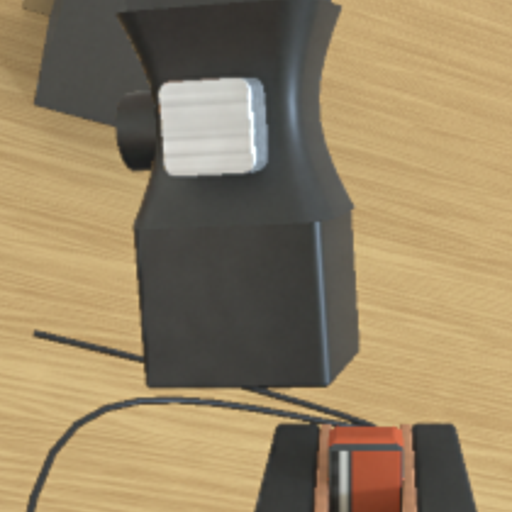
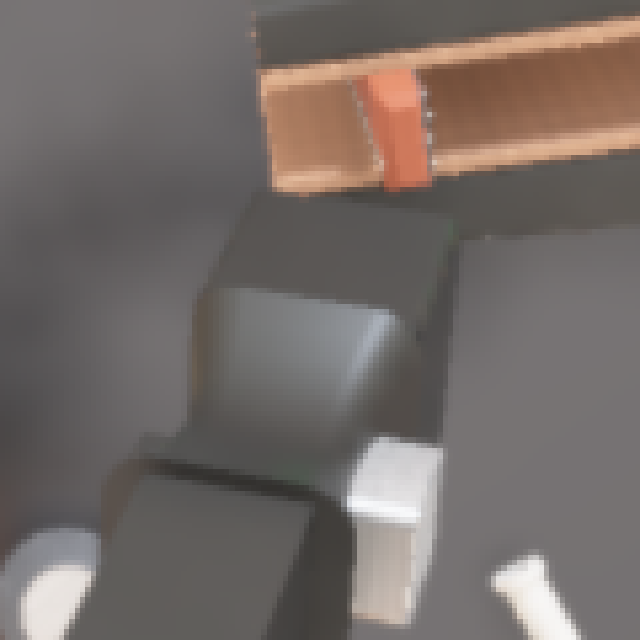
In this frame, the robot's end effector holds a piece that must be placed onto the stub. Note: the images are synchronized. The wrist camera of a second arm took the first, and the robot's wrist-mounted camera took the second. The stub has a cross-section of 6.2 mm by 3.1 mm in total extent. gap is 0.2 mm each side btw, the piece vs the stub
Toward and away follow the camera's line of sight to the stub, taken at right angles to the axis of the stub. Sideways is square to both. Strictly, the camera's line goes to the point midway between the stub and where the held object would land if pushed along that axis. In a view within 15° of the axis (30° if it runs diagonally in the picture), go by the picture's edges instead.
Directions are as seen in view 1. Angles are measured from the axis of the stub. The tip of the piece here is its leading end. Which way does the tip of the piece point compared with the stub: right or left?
Right
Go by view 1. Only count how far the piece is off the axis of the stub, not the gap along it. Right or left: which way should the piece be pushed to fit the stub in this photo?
It should be pushed to the right.
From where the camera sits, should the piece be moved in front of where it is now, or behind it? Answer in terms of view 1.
in front
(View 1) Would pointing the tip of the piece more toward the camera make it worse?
Yes
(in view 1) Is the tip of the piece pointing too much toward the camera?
Yes
